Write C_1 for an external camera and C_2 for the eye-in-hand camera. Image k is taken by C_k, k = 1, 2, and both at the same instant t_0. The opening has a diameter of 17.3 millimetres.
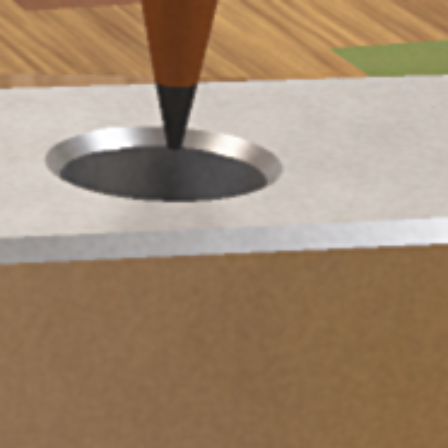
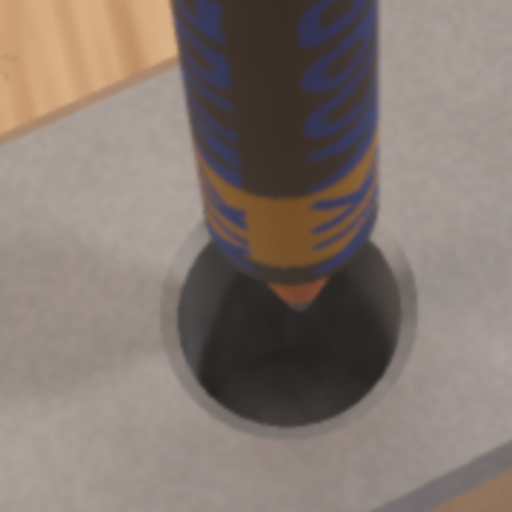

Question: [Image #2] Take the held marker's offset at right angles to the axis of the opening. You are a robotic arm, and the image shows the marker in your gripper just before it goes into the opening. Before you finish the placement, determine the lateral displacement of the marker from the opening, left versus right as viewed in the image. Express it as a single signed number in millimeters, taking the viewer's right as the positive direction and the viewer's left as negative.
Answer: +0.8 mm

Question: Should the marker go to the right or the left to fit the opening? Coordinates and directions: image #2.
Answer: It should go to the left.
